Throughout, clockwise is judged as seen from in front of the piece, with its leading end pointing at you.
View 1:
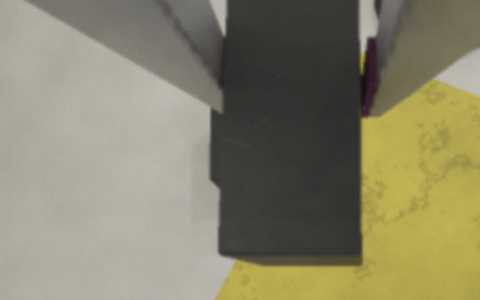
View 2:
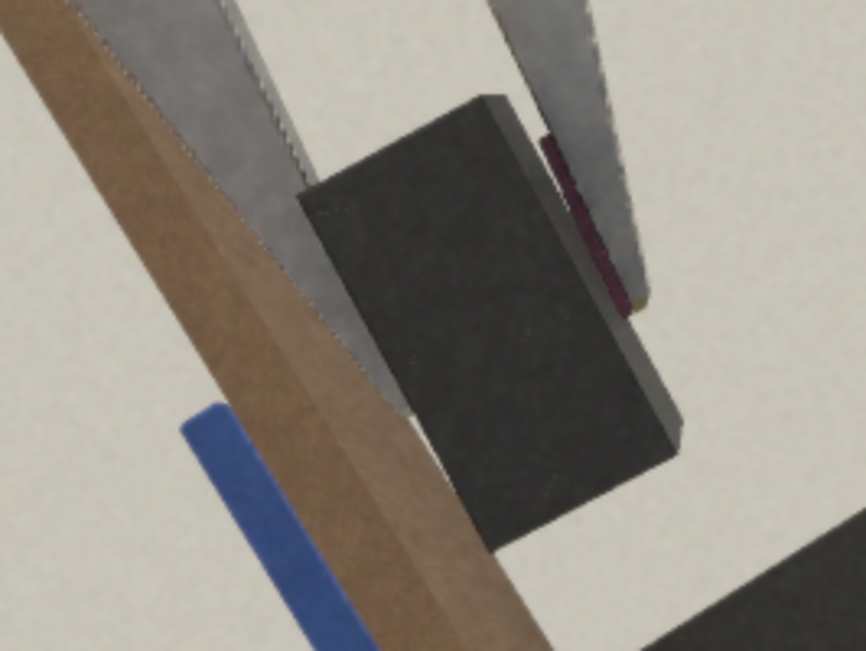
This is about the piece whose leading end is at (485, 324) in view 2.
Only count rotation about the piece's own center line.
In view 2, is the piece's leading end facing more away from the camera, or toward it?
Toward
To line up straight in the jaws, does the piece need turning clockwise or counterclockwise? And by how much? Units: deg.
Clockwise, 3°
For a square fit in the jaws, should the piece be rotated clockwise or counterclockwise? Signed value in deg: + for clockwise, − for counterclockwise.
3
